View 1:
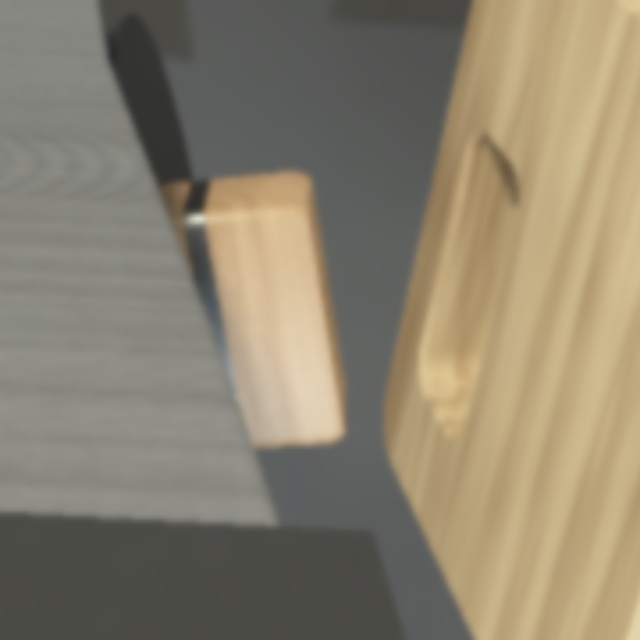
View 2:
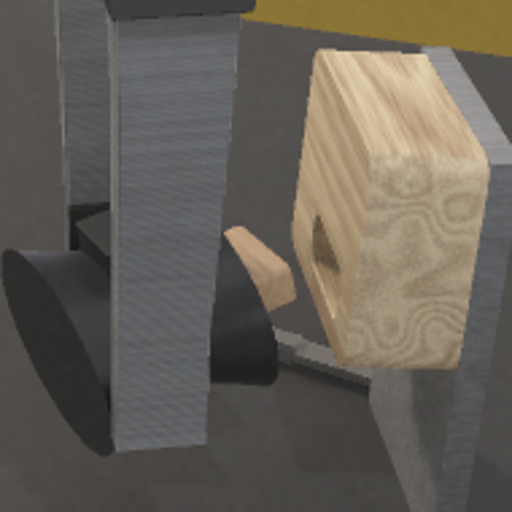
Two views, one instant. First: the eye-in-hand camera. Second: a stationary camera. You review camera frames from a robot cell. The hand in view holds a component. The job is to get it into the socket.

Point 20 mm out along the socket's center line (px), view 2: (233, 262)
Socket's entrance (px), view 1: (465, 285)
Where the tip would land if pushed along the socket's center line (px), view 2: (328, 263)
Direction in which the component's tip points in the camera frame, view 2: [0.90, -0.32, 0.28]

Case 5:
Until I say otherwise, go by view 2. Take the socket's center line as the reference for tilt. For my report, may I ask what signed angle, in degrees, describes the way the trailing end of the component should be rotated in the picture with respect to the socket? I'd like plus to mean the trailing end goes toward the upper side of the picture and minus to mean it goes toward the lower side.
+23°
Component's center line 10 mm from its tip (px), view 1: (216, 314)
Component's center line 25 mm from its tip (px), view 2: (163, 305)
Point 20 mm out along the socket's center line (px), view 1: (249, 274)
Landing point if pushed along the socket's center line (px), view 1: (466, 313)

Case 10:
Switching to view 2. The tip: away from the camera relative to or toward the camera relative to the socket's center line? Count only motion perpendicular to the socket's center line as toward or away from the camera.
Toward

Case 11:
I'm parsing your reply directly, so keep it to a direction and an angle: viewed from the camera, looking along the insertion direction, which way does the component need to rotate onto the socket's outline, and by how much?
clockwise 3°

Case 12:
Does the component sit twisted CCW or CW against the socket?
It sits twisted 3° CCW.
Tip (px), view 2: (268, 261)

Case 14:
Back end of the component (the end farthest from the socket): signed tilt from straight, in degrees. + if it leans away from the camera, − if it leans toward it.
-9°

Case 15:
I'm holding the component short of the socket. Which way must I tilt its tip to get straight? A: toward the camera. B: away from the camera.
A
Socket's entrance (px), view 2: (325, 265)
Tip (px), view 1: (327, 306)

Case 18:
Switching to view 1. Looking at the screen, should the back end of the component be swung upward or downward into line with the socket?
upward

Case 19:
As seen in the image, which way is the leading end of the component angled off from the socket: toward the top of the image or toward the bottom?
top
